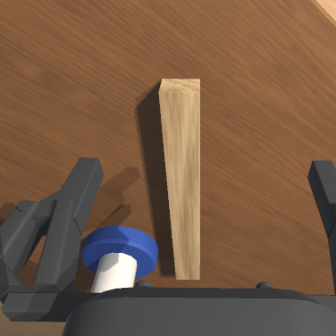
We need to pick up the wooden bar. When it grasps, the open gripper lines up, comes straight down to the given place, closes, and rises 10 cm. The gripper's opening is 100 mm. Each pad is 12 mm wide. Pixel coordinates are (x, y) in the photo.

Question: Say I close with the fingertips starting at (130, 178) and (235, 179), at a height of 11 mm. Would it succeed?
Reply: Yes
